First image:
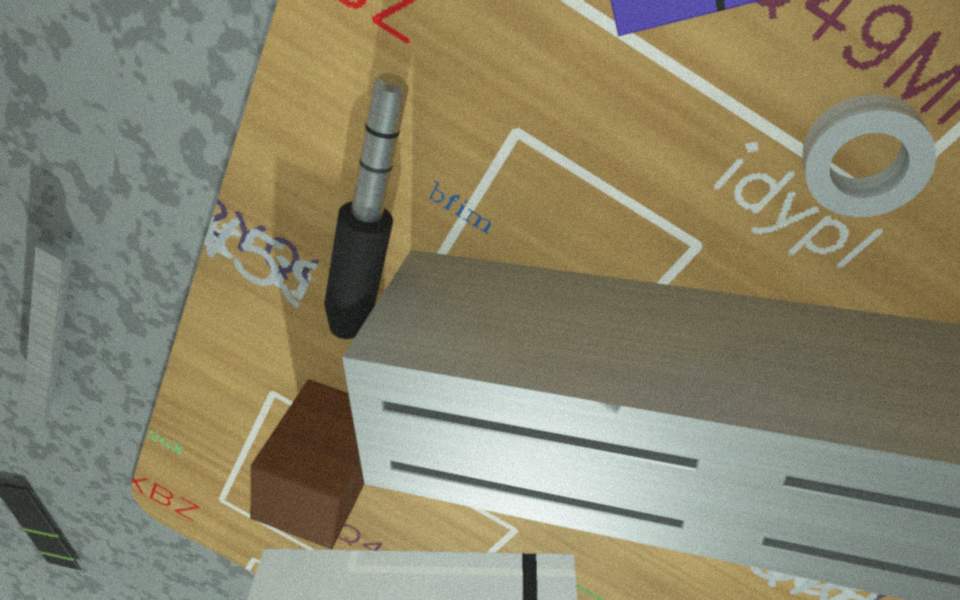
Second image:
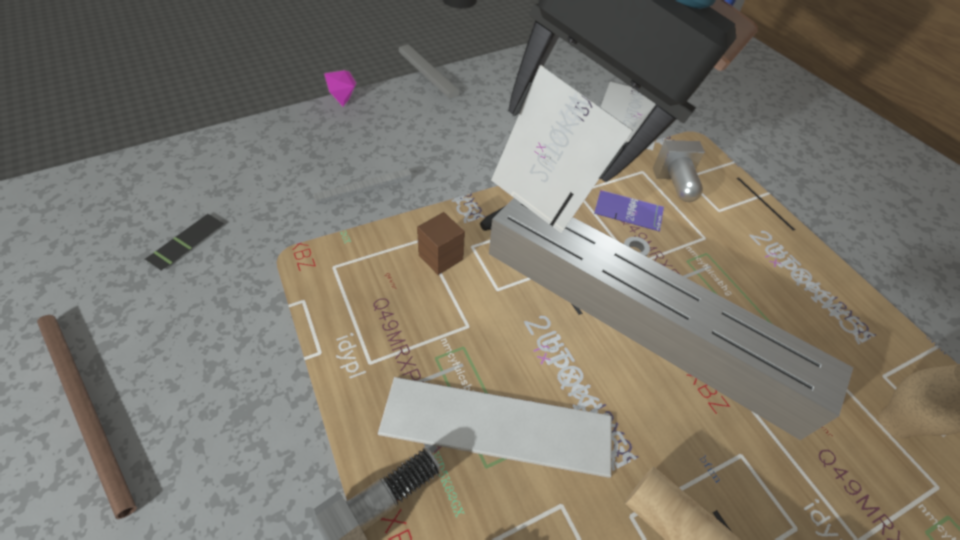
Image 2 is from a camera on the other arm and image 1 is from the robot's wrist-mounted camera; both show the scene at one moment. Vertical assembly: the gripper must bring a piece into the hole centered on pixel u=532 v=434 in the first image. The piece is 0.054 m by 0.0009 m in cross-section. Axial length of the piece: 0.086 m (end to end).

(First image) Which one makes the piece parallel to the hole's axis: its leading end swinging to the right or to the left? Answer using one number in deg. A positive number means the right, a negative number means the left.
12
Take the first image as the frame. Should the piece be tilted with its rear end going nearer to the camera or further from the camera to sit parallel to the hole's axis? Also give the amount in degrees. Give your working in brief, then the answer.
If it were straight, the piece would be seen about 59° from end-on
It's seen about 55° from end-on
Its rear end leans 59 - 55 = 4° nearer to the camera, so its leading end points further from the camera
Final answer: 4 degrees further
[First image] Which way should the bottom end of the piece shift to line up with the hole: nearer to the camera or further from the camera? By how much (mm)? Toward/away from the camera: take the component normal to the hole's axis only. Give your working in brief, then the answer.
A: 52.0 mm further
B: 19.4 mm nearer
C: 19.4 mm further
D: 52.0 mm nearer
The first image: leading end at (417, 552), hole at (532, 434)
The second image: leading end at (526, 206), hole at (557, 222)
Let g be the gap along the axis, d the offset away from the first image's camera, and s the offset to the right in the first image
s ≈ -12.2 mm
In the first image it looks 25.2 mm out along the axis: 0.74 g + 0.67 d + 0.04 s = 25.2
In the second image it looks 5.1 mm out along the axis: 0.7 g - 0.6 d - 0.39 s = 5.1
Solving: g = 17.1 mm, d = 19.4 mm
Final answer: B
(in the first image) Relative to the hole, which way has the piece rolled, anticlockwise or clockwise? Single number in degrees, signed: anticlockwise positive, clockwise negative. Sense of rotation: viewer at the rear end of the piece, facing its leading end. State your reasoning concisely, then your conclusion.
Across its leading end, its midline runs from (272, 549) to (565, 554)
Matched to the hole, that would run from (272, 548) to (565, 555)
So it's rolled about 1° anticlockwise
Final answer: 1
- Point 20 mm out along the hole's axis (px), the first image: (505, 529)
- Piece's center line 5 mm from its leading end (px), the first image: (414, 577)
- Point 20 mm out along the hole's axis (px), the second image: (563, 200)
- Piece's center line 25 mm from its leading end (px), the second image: (540, 180)
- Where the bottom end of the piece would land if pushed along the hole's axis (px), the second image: (522, 225)
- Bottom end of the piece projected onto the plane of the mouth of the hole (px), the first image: (447, 476)
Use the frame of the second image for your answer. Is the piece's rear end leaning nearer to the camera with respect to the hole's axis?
Yes
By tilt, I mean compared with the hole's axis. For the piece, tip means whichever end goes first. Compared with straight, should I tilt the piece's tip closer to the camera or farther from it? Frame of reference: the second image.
Closer to the camera.
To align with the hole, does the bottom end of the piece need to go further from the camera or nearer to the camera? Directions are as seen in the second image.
Further
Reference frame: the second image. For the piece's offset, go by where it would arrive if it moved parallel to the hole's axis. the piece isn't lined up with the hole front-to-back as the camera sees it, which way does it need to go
back, away from the camera
